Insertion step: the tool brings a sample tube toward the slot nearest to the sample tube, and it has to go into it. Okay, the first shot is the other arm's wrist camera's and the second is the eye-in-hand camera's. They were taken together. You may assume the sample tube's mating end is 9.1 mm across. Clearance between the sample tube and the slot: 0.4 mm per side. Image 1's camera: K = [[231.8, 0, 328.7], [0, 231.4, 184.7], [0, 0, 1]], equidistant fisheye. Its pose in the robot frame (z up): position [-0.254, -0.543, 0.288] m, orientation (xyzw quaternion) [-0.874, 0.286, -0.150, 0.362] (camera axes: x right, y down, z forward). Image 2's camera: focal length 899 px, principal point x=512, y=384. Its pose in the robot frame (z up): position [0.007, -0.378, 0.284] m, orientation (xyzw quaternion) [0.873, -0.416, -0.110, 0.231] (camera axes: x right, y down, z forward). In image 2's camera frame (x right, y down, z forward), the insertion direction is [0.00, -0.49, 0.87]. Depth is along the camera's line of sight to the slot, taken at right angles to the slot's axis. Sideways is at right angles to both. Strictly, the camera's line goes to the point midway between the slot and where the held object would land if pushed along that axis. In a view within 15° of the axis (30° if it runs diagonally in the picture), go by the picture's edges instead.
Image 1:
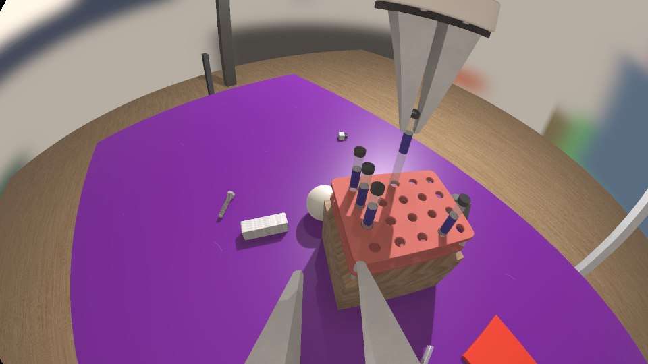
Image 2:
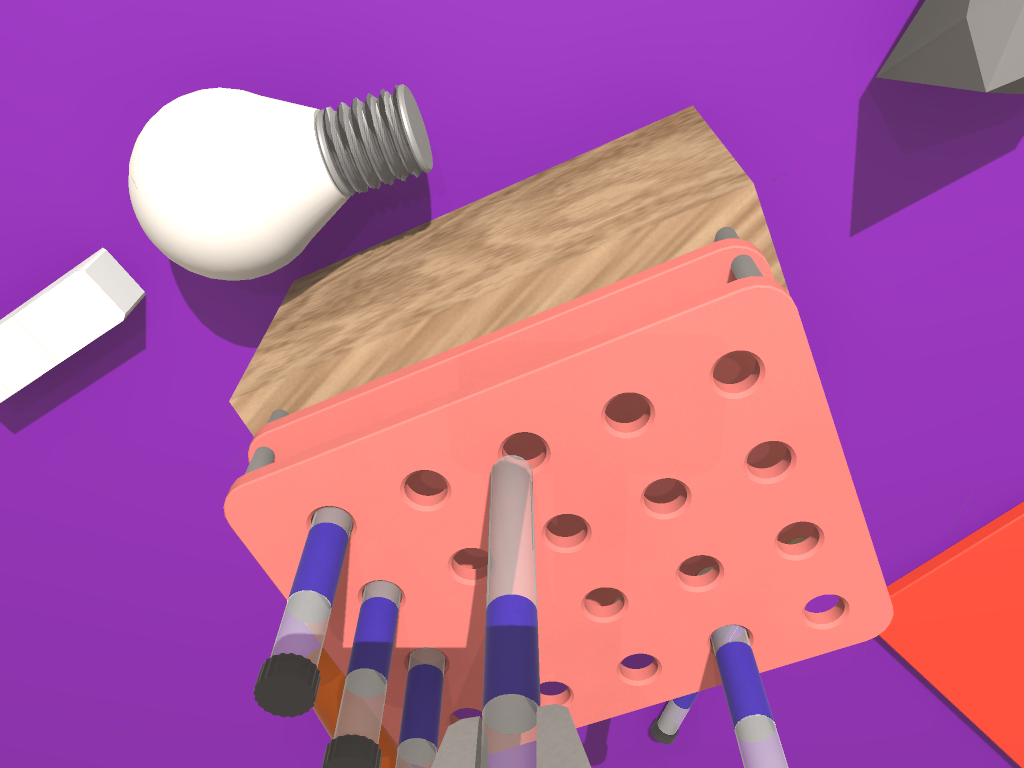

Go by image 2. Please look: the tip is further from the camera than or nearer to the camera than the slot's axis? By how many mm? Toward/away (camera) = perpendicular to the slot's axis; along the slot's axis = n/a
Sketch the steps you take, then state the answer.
Image 2: tip at x=511, y=470, slot at x=524, y=454
Image 1: tip at x=392, y=183, slot at x=394, y=183
Let g be the gap along the axis, d the offset away from image 2's camera, and s the offset to the right in image 2
s ≈ -2.8 mm
In image 2 it looks 3.5 mm out along the axis: 0.56 g + 0.83 d + 0.01 s = 3.5
In image 1 it looks -0.8 mm out along the axis: 0.76 g - 0.63 d + 0.13 s = -0.8
Solving: g = 1.9 mm, d = 3.0 mm
Final answer: 3.0 mm further
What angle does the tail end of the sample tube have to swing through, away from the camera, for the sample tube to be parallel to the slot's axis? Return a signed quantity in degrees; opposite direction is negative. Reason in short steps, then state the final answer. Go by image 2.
If it were straight, the sample tube would be seen about 35° from end-on
It's seen about 35° from end-on
Its tail end leans 35 - 35 = 0°
Final answer: 0
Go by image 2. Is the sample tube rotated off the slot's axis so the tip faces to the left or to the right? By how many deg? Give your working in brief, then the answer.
Tip at x=511, y=470
50 mm back along its center line: x=511, y=639
If it were straight, that would be at x=511, y=639
The difference has a component of 0.0 px to the right
At about 5.86 px/mm, that's 0.0 / 5.86 = 0.0 mm
Its tail end leans asin(0.0 / 50) = 0° that way
Final answer: 0 deg
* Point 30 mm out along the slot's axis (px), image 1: x=401, y=162
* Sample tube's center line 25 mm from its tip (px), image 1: x=398, y=166
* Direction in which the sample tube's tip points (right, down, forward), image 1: [-0.06, 0.72, 0.69]
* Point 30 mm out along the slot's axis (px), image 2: x=526, y=542
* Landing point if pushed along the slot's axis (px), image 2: x=511, y=465
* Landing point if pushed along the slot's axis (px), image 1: x=392, y=185
